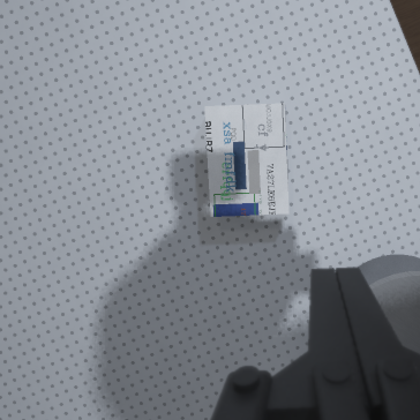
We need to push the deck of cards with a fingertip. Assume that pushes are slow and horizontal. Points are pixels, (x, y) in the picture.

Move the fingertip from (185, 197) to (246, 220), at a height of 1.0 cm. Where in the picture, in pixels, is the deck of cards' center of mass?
(248, 159)

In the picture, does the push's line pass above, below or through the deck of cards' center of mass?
Below it

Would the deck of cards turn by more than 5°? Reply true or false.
true
